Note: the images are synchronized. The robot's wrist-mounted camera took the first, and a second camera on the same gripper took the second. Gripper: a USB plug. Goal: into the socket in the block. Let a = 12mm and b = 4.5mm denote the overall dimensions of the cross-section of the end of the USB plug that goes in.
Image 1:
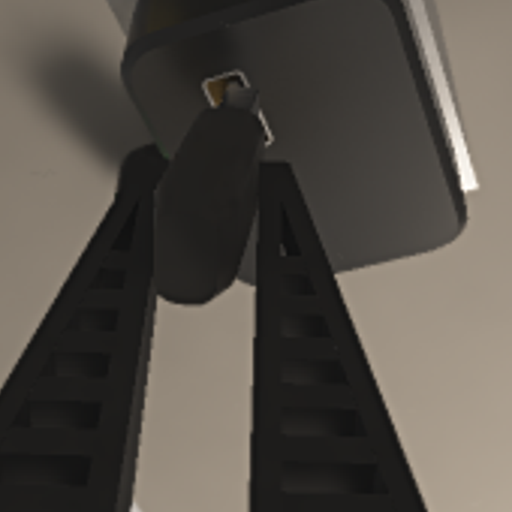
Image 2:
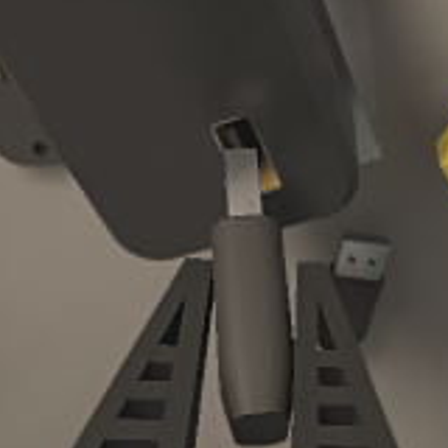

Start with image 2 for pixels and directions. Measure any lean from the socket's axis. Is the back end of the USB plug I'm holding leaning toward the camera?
No.
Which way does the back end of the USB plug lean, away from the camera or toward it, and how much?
Away from the camera, 16 degrees.
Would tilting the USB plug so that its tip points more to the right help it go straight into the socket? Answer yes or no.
yes
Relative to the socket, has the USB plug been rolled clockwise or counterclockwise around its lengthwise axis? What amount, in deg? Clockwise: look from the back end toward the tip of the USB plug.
Clockwise, 22 deg
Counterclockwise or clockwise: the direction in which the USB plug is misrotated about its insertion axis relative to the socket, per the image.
clockwise
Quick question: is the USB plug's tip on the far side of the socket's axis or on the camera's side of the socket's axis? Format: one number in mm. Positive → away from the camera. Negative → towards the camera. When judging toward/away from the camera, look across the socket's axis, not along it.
+0.5
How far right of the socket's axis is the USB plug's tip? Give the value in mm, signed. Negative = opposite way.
-0.6
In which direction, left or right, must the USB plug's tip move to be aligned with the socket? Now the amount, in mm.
Right, 0.6 mm
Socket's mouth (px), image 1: (238,112)
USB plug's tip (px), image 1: (241,127)
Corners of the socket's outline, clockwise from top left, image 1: (204,83), (239,72), (270,141), (237,150)
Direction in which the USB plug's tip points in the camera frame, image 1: [0.12, -0.40, 0.91]
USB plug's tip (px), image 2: (241,174)
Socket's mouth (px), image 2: (247,157)
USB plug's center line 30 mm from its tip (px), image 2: (256,364)
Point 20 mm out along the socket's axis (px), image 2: (238,245)
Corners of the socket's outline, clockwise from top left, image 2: (212,126), (247,116), (280,185), (247,195)
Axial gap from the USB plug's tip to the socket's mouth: 3.9 mm
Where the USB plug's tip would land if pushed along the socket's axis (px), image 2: (242,159)
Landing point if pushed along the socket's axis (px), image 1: (242,110)
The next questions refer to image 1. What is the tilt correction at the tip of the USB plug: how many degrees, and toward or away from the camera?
16° toward the camera
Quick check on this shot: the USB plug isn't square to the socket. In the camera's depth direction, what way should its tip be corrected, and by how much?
Toward the camera, 16°
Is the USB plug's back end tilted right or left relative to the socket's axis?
Left
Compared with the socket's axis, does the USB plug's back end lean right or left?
Left
